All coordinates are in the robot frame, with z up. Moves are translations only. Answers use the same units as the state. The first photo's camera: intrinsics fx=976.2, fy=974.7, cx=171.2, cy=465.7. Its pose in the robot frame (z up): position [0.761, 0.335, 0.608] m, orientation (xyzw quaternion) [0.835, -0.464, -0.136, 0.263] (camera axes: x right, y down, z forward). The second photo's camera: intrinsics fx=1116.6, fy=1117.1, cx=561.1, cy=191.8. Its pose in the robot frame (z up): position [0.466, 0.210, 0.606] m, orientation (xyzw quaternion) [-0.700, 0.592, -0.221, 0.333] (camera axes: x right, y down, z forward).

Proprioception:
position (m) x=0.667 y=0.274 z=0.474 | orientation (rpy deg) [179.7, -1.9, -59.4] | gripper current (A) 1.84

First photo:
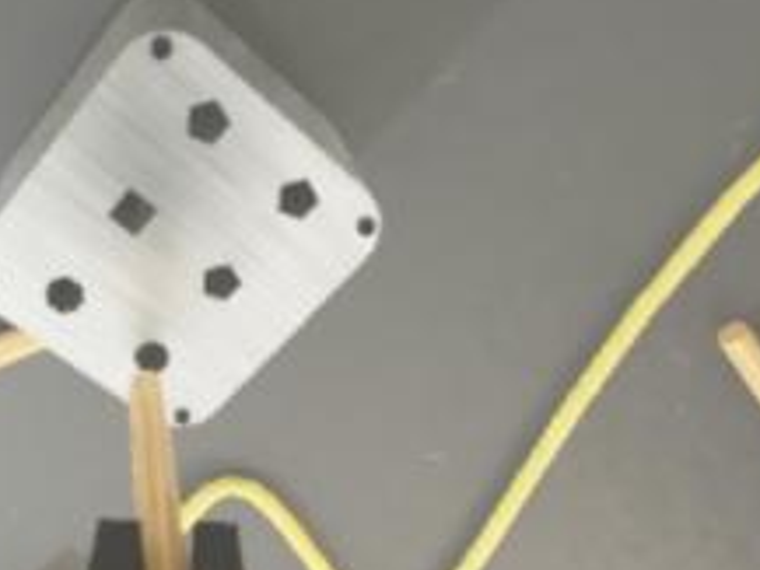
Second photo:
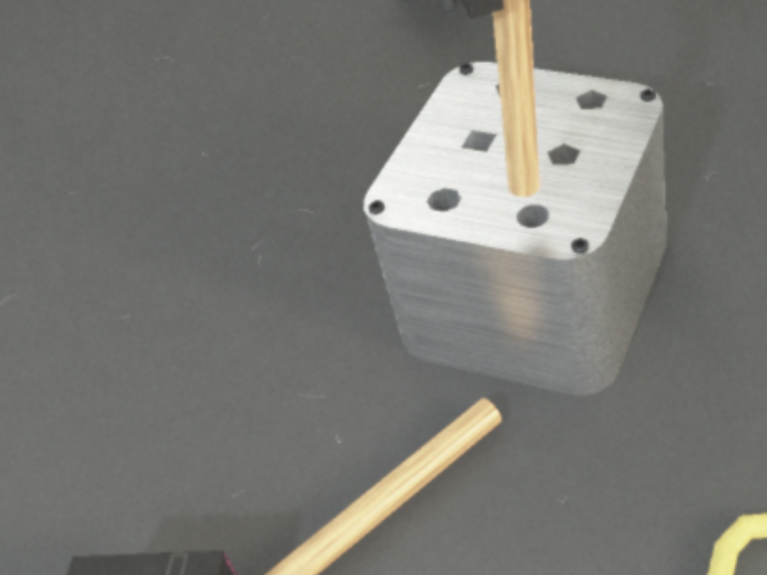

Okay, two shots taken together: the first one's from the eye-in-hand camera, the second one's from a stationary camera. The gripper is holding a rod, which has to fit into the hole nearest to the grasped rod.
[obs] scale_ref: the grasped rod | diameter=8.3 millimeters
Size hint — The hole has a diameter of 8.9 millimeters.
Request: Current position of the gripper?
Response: x=0.667 y=0.274 z=0.474

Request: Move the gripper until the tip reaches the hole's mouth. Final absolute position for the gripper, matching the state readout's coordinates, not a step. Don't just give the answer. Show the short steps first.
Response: Now at x=0.667 y=0.274 z=0.474
Move by x=0.002 y=-0.001 z=-0.012
x: 0.667 + 0.002 = 0.669
y: 0.274 - 0.001 = 0.273
z: 0.474 - 0.012 = 0.462
=> x=0.669 y=0.273 z=0.462
